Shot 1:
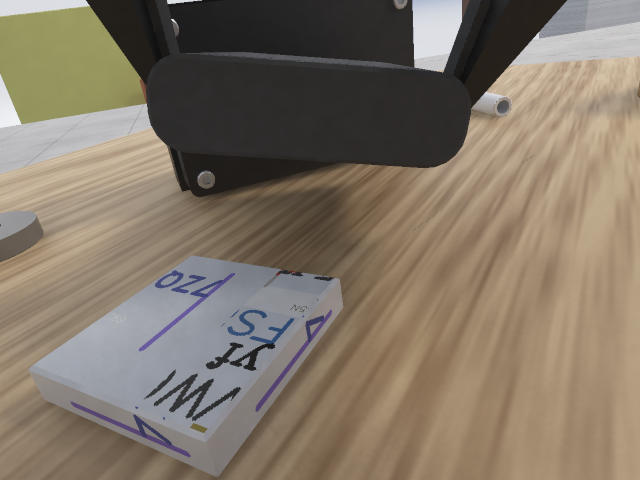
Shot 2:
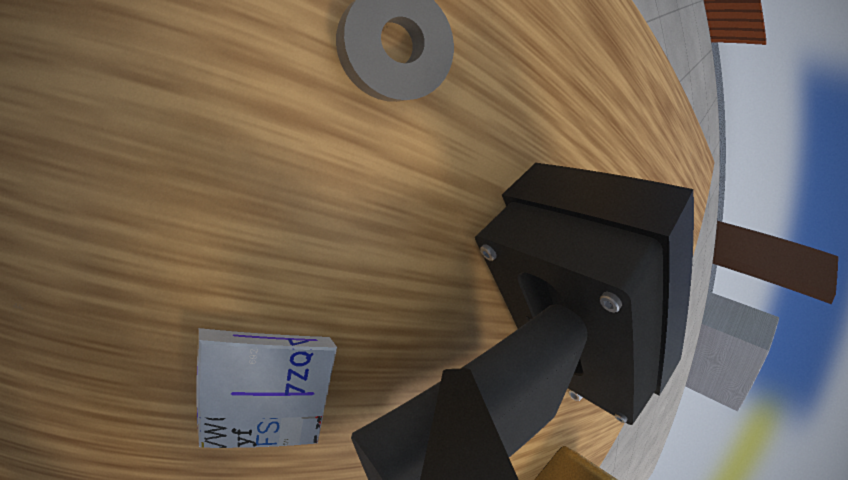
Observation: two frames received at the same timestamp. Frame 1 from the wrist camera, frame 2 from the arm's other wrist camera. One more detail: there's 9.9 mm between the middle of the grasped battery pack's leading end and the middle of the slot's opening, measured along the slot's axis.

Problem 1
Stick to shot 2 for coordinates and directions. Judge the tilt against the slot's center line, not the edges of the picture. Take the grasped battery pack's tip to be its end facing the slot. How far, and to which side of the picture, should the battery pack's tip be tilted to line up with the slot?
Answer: 8° to the left
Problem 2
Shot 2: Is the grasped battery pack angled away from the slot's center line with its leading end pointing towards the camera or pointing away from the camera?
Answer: Away
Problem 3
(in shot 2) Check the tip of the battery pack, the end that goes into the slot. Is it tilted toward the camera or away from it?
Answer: Away from it
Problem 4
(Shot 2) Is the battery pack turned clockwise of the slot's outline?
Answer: Yes.
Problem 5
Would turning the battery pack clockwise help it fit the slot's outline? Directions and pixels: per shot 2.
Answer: No.
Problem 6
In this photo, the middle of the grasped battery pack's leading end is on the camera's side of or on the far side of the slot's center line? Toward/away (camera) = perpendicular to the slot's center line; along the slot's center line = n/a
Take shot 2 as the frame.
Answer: Far side
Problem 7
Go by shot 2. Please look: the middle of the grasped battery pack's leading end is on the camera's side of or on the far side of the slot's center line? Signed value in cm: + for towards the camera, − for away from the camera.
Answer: -0.14
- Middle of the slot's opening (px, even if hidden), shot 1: (289, 105)
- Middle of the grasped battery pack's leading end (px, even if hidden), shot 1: (311, 85)
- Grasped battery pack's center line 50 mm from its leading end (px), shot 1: (310, 103)
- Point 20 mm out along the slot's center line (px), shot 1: (311, 112)
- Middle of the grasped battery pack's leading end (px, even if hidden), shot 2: (552, 368)
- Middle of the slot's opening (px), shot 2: (554, 331)
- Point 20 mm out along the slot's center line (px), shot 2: (516, 375)
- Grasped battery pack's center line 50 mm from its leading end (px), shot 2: (433, 460)
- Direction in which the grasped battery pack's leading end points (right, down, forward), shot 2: [0.80, -0.33, 0.50]
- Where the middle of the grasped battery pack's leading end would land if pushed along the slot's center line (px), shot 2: (570, 346)
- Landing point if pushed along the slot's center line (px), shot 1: (300, 83)
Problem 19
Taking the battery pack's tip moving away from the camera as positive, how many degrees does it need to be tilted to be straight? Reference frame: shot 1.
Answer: -21°
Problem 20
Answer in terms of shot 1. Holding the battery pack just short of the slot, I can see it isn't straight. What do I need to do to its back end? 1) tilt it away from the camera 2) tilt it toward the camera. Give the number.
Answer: 1
